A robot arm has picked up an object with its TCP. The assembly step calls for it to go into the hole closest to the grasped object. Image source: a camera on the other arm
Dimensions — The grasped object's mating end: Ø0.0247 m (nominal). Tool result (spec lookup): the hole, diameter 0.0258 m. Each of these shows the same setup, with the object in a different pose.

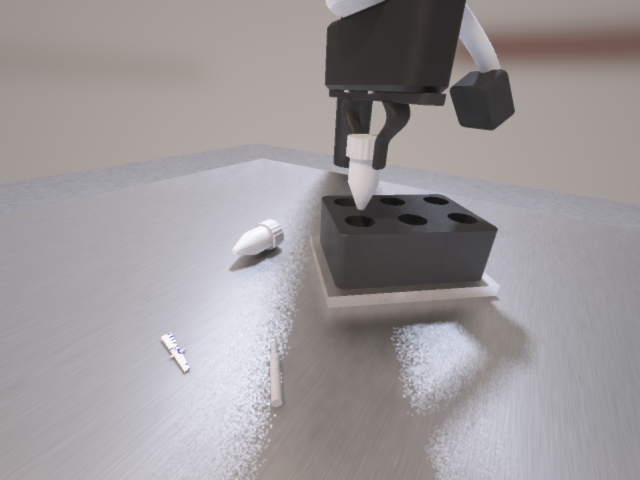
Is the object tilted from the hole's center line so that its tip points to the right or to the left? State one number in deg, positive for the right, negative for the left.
0
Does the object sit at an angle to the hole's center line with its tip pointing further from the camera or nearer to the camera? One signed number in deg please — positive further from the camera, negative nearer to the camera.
0
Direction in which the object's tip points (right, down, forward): [-0.03, 0.90, 0.44]

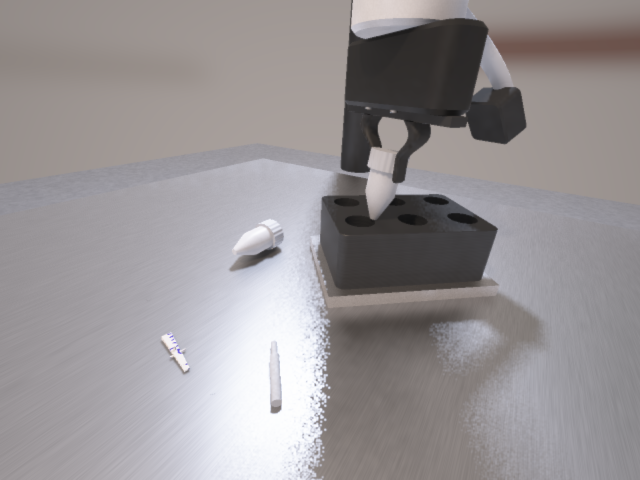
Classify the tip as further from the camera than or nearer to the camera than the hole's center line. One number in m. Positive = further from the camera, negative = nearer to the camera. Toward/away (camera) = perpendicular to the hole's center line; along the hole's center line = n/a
0.0074
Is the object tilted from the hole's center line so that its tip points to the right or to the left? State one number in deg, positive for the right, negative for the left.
-7
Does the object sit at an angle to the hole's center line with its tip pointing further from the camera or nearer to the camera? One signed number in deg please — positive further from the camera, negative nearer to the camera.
-4
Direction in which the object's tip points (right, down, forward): [-0.17, 0.90, 0.40]

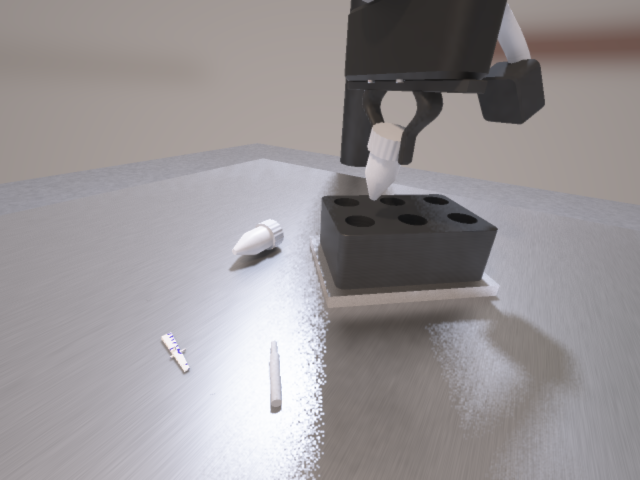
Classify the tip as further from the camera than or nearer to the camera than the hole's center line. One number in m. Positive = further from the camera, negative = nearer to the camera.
0.0051
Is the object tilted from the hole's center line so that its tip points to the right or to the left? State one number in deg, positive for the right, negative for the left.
-8
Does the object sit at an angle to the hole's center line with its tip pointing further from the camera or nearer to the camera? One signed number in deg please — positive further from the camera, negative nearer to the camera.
16
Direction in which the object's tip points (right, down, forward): [-0.13, 0.72, 0.68]

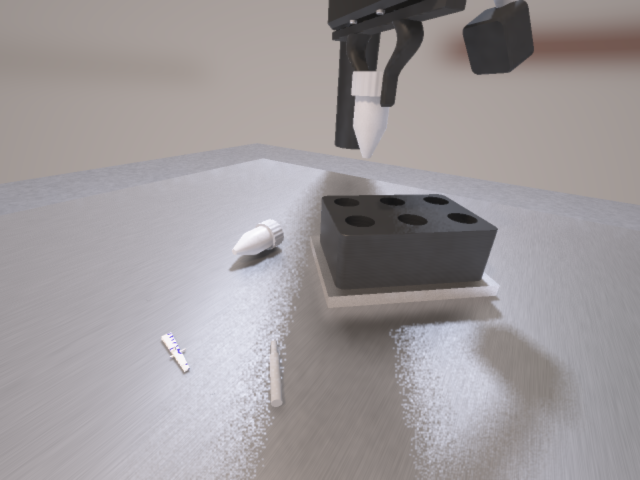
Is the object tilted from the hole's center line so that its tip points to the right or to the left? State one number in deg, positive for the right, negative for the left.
0
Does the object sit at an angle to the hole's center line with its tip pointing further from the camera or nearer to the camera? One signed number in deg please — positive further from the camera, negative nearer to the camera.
0
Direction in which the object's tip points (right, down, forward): [-0.04, 0.89, 0.45]

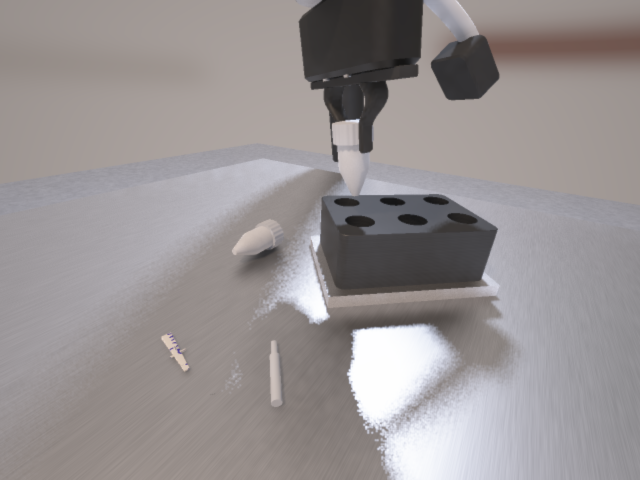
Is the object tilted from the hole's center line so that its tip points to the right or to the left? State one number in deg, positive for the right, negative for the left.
8
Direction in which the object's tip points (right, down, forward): [0.10, 0.89, 0.44]

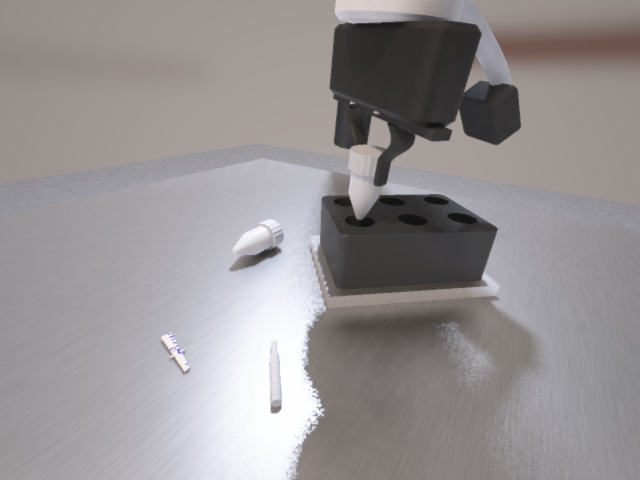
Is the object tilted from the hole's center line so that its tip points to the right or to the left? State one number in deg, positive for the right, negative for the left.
-3
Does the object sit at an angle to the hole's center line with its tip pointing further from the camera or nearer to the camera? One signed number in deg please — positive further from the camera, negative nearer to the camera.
6
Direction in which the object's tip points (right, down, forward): [-0.08, 0.83, 0.55]

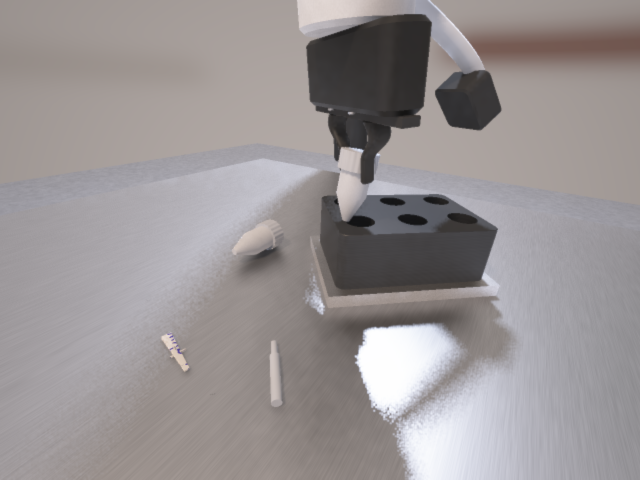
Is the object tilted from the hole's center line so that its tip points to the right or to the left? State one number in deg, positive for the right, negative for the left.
-7
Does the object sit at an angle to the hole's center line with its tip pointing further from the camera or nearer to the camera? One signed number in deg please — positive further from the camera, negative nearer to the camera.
-4
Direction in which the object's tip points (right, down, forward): [-0.17, 0.91, 0.39]

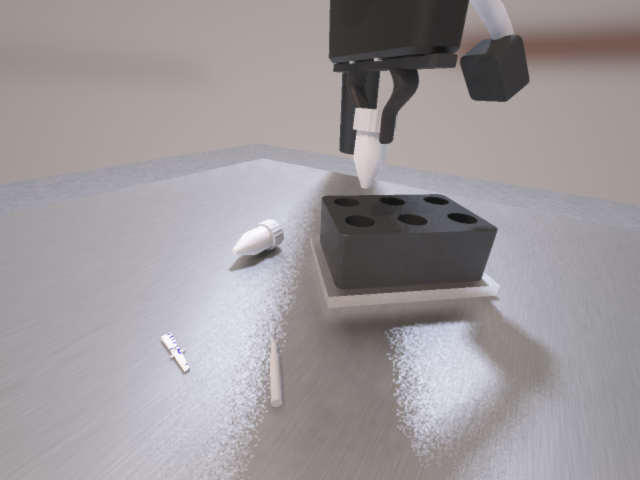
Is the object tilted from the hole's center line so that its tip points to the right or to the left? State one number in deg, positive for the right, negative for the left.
-2
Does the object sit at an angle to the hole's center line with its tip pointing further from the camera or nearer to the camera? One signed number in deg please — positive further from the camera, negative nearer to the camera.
-3
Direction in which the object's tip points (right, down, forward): [-0.09, 0.91, 0.40]
